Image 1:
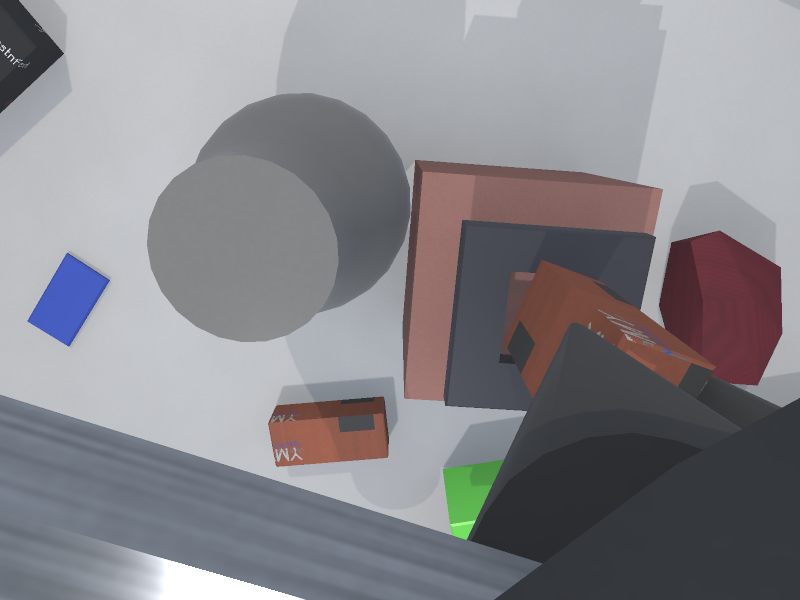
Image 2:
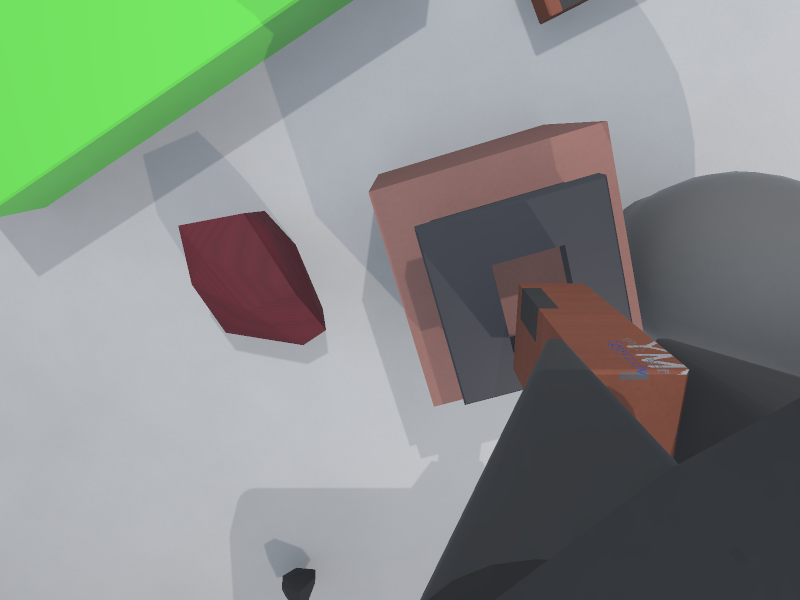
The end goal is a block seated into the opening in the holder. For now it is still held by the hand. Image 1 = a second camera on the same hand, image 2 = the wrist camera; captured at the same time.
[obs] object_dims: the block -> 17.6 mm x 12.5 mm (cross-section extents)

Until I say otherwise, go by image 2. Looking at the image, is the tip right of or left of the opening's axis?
right

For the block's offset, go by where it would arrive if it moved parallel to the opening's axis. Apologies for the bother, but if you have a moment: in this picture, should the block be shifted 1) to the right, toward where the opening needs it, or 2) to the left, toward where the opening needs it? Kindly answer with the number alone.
2

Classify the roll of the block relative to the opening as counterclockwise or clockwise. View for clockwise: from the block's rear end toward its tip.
clockwise

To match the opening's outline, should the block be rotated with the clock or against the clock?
against

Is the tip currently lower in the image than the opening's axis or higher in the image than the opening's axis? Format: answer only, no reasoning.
lower

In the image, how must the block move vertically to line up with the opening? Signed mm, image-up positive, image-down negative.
+3.6 mm

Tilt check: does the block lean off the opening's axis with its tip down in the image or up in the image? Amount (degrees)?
0 deg

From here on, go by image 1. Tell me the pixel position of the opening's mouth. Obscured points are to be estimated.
(540, 320)

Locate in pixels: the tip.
(551, 311)

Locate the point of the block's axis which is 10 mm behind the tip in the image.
(566, 329)

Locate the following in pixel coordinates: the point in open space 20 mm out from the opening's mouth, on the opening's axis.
(570, 359)

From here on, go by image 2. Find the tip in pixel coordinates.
(547, 326)

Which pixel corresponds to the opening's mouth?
(538, 301)

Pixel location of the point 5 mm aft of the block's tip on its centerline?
(554, 335)

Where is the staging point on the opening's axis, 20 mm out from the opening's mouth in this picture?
(567, 336)

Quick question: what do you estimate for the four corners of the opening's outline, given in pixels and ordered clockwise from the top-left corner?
(491, 265), (564, 244), (583, 335), (513, 354)

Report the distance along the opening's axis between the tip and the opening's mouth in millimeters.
4.9 mm

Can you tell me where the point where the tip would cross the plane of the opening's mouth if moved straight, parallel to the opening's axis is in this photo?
(541, 318)

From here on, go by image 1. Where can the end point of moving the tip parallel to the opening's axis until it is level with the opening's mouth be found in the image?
(544, 303)
